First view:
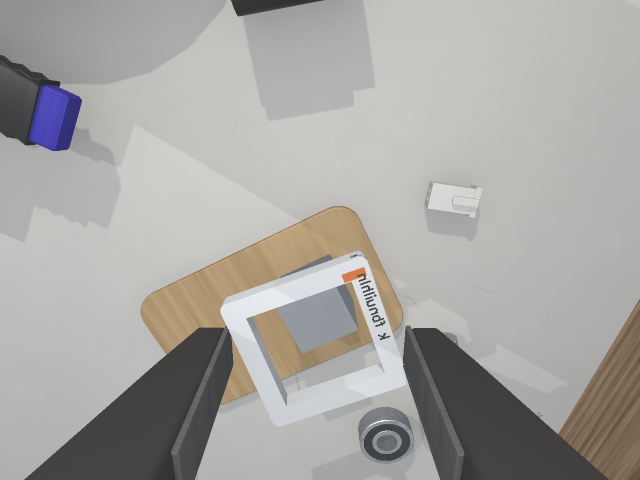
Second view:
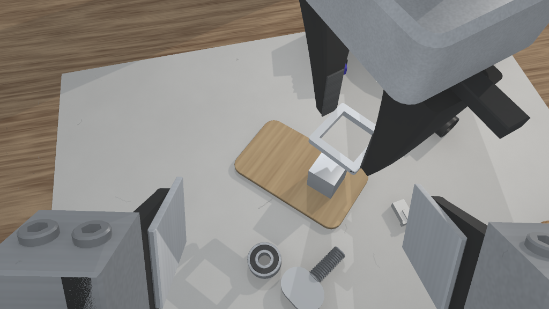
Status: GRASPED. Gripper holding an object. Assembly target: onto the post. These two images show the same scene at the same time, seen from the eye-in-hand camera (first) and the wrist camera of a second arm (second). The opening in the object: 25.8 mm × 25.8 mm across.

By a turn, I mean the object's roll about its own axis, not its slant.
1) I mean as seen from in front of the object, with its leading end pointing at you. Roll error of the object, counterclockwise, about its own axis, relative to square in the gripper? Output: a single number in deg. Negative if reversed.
-20.2
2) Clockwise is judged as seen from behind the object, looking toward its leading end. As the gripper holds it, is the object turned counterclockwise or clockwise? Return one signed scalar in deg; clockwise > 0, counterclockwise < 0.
-20.2
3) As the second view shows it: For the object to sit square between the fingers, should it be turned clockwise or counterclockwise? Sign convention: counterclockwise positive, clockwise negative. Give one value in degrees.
-20.2
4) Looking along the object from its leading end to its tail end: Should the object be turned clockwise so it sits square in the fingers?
No
